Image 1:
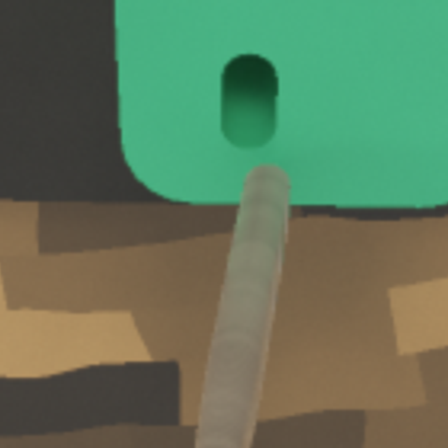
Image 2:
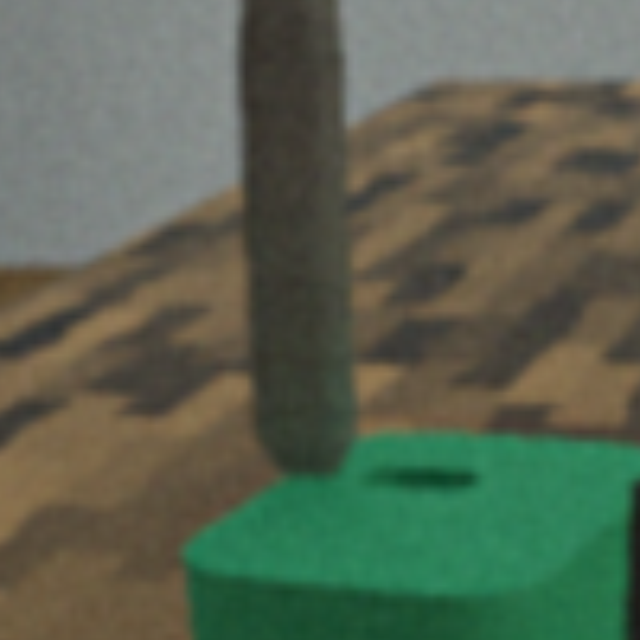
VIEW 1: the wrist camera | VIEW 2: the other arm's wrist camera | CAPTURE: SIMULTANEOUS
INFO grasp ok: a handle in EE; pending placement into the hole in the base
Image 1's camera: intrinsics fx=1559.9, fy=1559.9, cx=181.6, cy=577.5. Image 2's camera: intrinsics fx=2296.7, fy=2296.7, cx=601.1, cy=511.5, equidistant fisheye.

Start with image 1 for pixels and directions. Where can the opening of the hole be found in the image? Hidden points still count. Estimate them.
[248, 102]
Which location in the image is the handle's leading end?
[269, 188]
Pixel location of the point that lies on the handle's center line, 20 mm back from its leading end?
[252, 280]
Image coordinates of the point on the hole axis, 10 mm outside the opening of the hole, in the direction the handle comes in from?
[246, 145]
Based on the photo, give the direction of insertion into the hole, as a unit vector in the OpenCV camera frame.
[0.06, -0.71, 0.70]
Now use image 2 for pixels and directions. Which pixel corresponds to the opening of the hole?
[419, 478]
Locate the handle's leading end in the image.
[307, 472]
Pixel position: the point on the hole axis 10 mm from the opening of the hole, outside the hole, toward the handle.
[413, 382]
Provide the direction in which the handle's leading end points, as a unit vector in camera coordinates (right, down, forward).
[0.02, 0.97, 0.25]
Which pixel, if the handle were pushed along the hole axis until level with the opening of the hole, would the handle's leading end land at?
[308, 478]
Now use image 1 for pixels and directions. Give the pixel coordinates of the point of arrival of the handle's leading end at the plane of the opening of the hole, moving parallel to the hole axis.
[269, 185]
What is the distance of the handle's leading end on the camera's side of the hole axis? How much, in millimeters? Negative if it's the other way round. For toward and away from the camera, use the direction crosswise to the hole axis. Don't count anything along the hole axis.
-11.2
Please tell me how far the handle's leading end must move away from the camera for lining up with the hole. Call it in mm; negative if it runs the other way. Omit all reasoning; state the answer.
-11.2
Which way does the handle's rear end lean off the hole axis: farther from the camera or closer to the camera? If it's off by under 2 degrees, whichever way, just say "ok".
ok
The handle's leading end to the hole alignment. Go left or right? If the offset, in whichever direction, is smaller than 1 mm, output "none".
left
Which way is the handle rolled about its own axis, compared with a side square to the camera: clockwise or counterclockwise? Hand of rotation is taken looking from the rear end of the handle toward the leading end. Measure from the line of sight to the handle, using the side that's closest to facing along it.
counterclockwise
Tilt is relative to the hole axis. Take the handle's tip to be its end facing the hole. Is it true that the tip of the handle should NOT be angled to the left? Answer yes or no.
no
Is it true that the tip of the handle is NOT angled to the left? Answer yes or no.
yes
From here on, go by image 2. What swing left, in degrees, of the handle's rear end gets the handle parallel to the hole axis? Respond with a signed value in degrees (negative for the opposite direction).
2
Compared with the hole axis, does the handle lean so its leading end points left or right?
left
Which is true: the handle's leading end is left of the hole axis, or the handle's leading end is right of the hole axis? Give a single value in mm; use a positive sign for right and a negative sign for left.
-11.3
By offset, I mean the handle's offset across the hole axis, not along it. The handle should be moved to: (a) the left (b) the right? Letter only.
b
